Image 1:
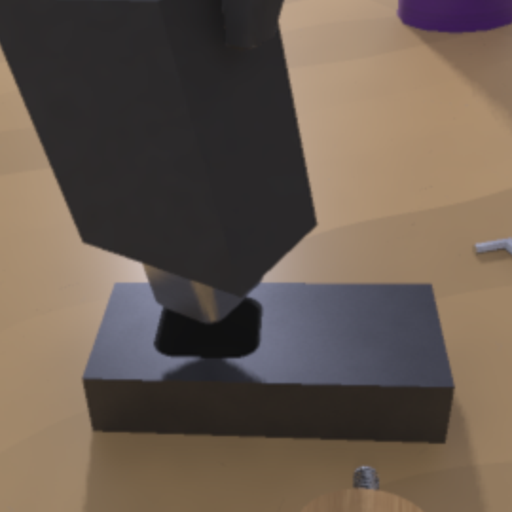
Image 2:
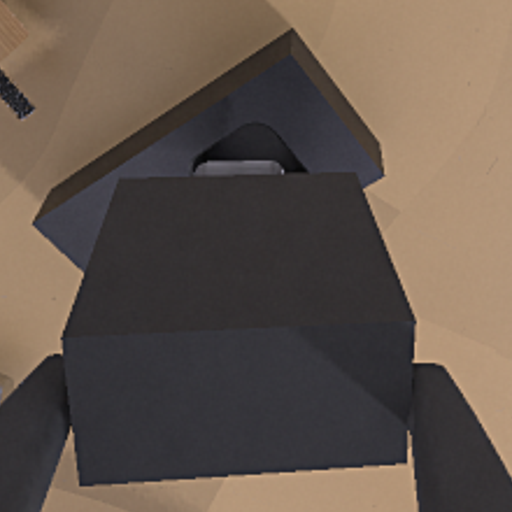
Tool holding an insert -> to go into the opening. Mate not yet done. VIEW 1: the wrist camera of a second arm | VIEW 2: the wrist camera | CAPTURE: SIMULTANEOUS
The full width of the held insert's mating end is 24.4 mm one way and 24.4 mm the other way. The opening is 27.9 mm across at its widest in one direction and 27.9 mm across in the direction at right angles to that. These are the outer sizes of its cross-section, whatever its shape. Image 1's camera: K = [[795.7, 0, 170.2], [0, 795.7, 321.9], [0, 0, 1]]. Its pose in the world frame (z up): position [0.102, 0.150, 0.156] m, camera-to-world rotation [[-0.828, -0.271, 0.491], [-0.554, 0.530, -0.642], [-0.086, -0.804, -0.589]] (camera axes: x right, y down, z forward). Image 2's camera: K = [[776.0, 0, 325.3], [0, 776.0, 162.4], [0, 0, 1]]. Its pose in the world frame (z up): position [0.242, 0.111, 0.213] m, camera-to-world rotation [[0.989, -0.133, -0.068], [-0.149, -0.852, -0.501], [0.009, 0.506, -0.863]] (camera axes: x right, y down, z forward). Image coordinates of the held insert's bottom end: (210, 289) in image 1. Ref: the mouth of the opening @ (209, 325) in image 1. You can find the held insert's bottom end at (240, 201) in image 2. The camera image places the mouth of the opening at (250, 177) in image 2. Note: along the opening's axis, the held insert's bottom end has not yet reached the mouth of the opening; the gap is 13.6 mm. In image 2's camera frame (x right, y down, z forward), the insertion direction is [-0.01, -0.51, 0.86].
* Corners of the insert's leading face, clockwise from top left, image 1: (153, 303), (206, 255), (268, 275), (214, 326)
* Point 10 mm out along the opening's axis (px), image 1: (207, 296)
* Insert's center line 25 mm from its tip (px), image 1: (187, 214)
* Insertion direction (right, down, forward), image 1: [0.09, 0.80, 0.59]
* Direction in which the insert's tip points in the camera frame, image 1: [0.27, 0.75, 0.61]
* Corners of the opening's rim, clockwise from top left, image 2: (183, 167), (260, 117), (317, 187), (242, 231)
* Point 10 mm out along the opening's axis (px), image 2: (248, 195)
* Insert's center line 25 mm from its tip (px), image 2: (241, 241)
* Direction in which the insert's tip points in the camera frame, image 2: [-0.11, -0.35, 0.93]
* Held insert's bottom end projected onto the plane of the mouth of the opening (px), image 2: (244, 175)
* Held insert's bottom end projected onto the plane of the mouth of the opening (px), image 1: (213, 328)
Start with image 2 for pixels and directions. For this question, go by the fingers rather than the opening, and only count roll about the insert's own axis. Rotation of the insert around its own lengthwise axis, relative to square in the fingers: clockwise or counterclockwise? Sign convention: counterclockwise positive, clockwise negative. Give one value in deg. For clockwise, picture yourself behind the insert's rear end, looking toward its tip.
+1
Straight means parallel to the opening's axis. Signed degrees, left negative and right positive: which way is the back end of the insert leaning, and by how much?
+4°
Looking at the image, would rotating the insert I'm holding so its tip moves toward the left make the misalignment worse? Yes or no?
Yes
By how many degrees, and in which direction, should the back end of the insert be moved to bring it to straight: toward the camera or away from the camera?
10°, away from the camera
